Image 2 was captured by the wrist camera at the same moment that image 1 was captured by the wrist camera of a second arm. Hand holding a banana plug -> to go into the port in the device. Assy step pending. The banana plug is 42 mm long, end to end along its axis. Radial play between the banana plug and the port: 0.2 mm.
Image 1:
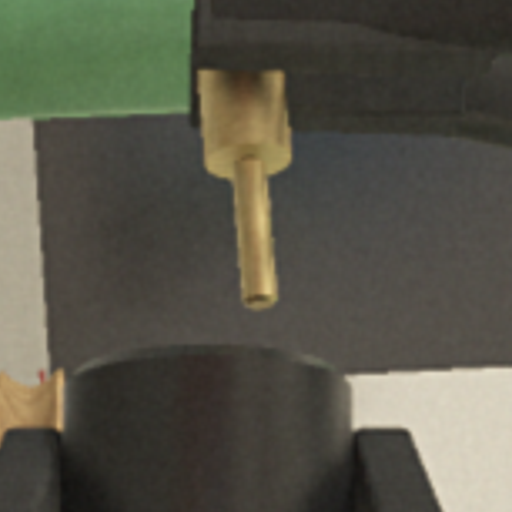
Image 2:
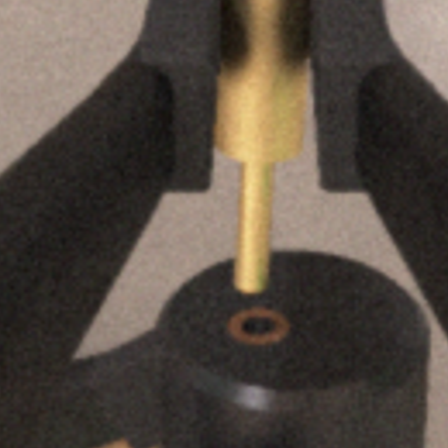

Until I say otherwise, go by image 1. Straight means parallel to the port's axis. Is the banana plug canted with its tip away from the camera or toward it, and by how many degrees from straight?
Tip toward the camera, 2.3°
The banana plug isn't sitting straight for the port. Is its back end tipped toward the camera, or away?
Away
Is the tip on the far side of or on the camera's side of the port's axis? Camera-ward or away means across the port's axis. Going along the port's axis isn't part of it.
Camera's side
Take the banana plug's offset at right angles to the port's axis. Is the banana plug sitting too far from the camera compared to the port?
No
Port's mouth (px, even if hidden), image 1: (231, 369)
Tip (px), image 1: (260, 305)
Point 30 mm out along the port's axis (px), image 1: (230, 124)
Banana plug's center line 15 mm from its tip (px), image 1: (250, 184)
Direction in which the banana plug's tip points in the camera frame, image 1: [0.07, 0.97, -0.23]
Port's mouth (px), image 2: (258, 326)
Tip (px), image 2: (250, 287)
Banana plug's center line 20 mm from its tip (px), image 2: (259, 128)
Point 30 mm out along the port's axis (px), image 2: (260, 100)
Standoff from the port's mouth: 7.4 mm
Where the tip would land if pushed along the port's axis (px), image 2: (250, 342)
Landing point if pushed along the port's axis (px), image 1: (260, 367)
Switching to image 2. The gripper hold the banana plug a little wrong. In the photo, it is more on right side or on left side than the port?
Left side
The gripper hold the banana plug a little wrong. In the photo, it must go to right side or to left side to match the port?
Right side
